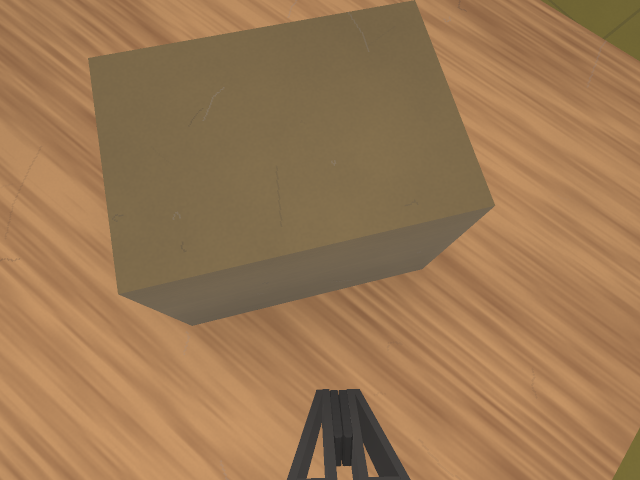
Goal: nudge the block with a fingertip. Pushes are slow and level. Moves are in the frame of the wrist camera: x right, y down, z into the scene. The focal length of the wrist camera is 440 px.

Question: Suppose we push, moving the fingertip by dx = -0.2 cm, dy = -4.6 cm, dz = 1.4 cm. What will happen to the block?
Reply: It slides, and turns counterclockwise by about 10° (seen from above).
